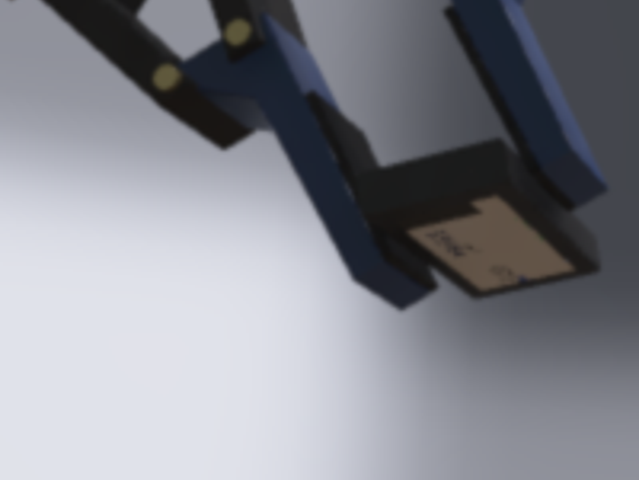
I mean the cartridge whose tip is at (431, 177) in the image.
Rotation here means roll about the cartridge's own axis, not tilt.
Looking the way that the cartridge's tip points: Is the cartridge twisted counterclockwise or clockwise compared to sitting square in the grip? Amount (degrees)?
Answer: 18° counterclockwise

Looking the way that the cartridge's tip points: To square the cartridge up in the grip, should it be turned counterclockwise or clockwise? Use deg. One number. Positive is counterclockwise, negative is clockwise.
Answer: -18
